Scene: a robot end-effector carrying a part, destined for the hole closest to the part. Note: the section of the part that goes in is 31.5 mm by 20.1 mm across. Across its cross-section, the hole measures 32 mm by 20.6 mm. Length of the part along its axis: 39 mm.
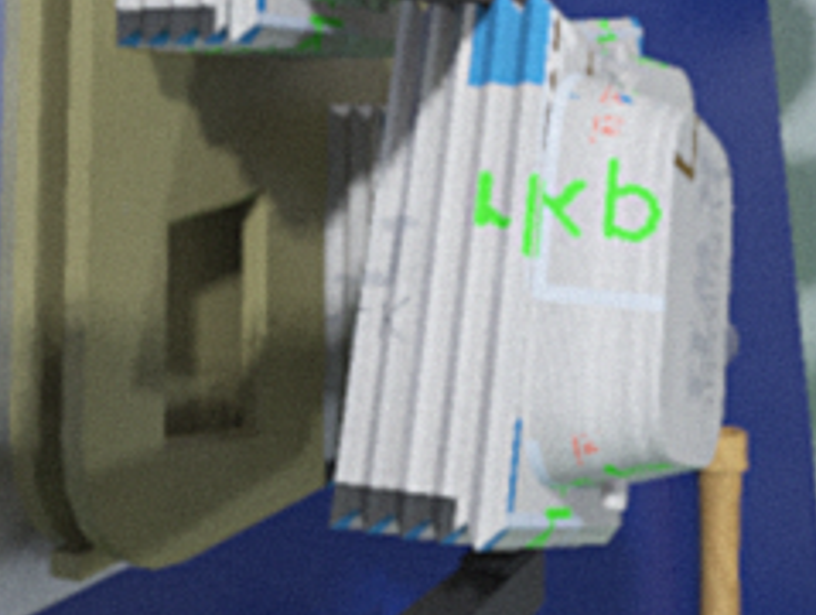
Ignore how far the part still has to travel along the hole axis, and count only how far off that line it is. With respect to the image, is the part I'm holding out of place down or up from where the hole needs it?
up
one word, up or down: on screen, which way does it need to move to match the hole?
down
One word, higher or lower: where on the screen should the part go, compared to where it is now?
lower
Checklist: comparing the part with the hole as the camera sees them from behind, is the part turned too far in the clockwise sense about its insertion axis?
Yes
